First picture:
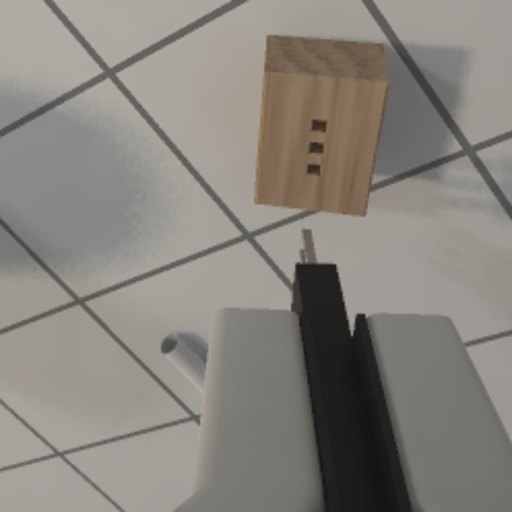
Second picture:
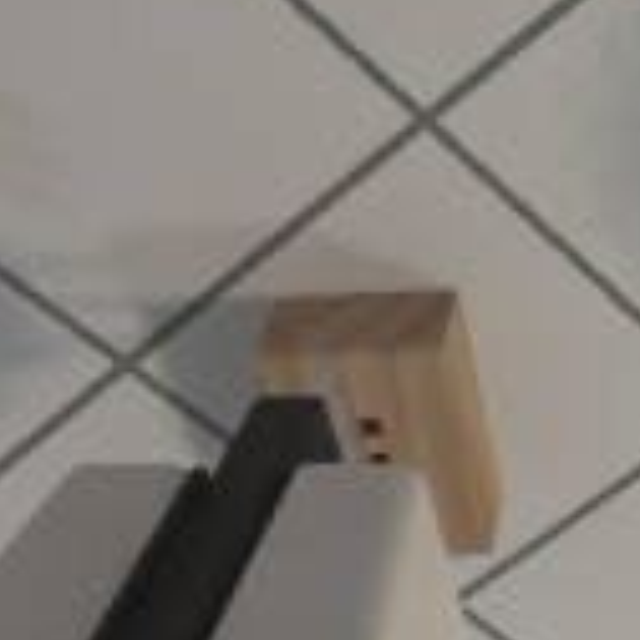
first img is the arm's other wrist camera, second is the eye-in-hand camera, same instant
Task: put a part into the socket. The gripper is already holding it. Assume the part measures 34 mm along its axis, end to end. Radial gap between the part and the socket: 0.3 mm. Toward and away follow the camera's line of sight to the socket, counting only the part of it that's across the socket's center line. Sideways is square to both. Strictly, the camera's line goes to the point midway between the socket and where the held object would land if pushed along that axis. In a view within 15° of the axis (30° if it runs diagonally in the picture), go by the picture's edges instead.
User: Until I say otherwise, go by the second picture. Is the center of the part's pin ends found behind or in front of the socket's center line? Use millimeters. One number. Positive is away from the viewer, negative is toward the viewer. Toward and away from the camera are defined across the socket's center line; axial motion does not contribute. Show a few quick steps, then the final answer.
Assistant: The second picture: tip at (340, 404), socket at (377, 462)
The first picture: tip at (304, 252), socket at (317, 149)
Let g be the gap along the axis, d the offset away from the second picture's camera, and s the offset to the right in the second picture
s ≈ -3.8 mm
In the second picture it looks -3.5 mm out along the axis: 0.62 g + 0.79 d + 0.02 s = -3.5
In the first picture it looks 12.6 mm out along the axis: 0.63 g - 0.66 d - 0.41 s = 12.6
Solving: g = 7.1 mm, d = -9.9 mm
Answer: -9.9
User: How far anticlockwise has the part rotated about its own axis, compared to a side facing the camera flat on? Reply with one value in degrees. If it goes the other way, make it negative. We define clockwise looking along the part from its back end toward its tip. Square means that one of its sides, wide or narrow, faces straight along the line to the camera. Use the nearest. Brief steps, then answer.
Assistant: Across its tip, its midline runs from (333, 404) to (347, 404)
Square to the camera, that would run from (333, 401) to (347, 407)
So it's rolled about 34° anticlockwise
Answer: 34
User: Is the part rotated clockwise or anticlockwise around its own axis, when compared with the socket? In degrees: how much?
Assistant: 1 degree anticlockwise
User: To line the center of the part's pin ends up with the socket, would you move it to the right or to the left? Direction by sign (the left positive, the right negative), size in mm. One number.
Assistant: -3.8
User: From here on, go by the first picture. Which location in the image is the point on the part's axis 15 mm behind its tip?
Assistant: (322, 360)
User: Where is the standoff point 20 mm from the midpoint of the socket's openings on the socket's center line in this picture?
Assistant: (322, 275)
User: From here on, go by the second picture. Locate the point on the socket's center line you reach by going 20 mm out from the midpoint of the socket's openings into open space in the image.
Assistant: (333, 623)
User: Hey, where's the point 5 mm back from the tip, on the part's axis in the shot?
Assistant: (320, 443)
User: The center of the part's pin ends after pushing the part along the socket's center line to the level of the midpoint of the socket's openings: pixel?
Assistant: (356, 352)
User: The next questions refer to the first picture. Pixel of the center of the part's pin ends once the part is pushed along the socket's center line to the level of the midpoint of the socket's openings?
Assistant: (303, 211)
